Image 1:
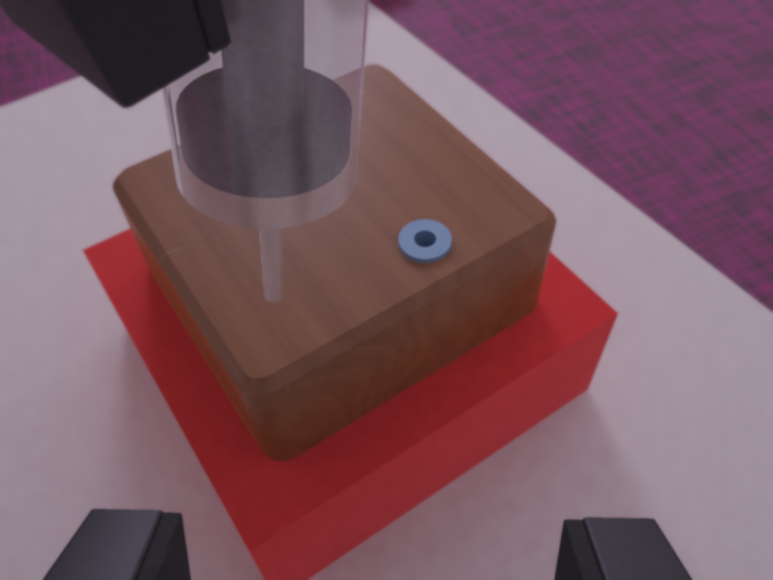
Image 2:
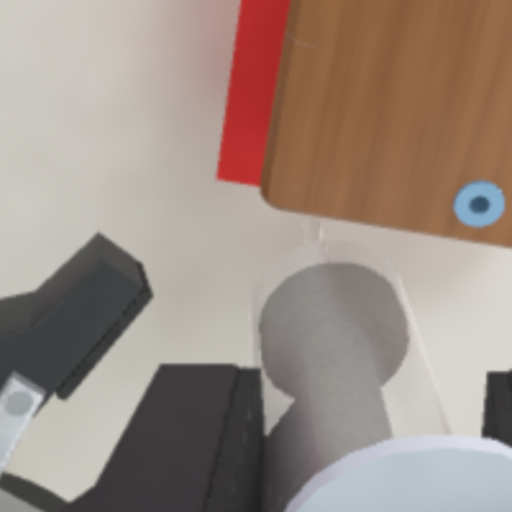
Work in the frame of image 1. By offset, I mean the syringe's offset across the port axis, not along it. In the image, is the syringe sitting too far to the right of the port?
No

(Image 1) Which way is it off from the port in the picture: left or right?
Left

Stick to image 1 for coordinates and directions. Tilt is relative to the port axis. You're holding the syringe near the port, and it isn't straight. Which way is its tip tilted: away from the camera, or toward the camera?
toward

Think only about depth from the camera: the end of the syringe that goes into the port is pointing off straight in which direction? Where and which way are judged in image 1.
Toward the camera

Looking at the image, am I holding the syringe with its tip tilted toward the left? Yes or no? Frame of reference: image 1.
Yes

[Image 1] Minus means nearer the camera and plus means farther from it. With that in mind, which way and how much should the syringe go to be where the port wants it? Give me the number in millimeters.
+18 mm

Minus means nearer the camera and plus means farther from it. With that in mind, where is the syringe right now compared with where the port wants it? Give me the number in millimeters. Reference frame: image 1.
-18 mm

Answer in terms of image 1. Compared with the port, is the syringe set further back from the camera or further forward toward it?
Further forward
